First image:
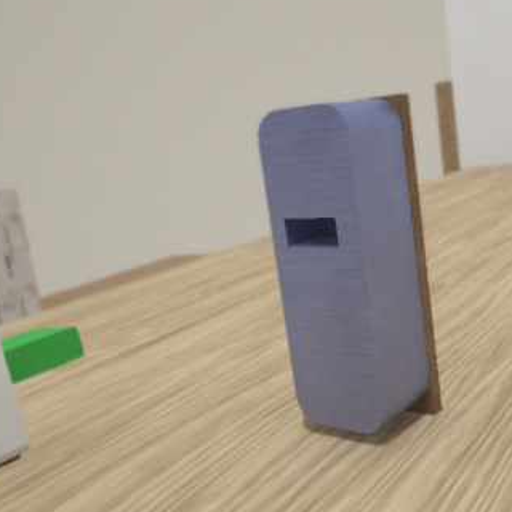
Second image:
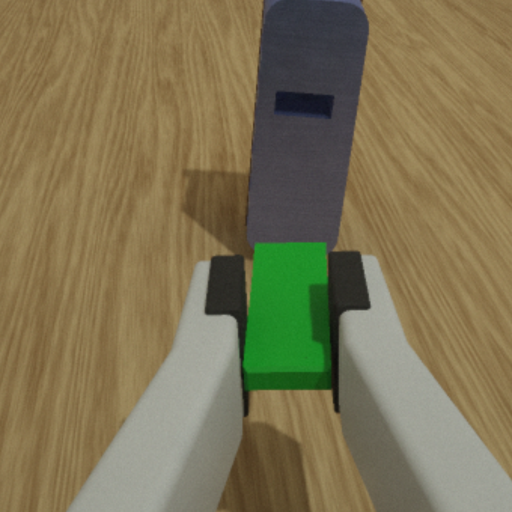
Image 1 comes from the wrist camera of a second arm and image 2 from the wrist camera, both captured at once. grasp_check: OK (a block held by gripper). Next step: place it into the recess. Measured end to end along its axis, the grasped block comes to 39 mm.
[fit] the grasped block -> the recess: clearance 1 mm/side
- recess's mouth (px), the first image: (310, 232)
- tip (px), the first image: (62, 340)
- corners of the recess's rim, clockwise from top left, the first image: (283, 218), (335, 217), (339, 247), (288, 247)
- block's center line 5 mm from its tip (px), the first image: (36, 350)
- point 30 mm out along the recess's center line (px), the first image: (226, 258)
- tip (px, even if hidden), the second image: (290, 251)
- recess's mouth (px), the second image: (304, 105)
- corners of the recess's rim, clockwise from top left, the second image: (276, 90), (334, 95), (331, 119), (273, 114)
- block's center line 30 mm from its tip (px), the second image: (288, 344)
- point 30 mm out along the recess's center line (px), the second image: (308, 148)
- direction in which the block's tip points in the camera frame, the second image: [0.02, -0.48, 0.87]
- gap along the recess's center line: 69.2 mm
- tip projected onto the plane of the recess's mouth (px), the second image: (284, 124)
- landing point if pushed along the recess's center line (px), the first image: (299, 258)
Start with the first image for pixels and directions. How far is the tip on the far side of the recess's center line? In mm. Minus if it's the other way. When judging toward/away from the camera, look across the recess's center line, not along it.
6.7
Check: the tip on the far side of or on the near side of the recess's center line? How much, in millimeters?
far side, 6.7 mm
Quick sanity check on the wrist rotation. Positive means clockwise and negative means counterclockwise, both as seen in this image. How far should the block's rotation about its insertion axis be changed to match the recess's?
7°
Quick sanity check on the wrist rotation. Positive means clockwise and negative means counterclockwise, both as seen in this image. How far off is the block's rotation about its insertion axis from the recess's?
-7°
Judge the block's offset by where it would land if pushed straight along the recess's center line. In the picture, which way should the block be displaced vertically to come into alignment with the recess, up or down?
Up
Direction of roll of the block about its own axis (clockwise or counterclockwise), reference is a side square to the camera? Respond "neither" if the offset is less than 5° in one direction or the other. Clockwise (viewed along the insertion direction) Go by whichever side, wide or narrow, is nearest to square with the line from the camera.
clockwise
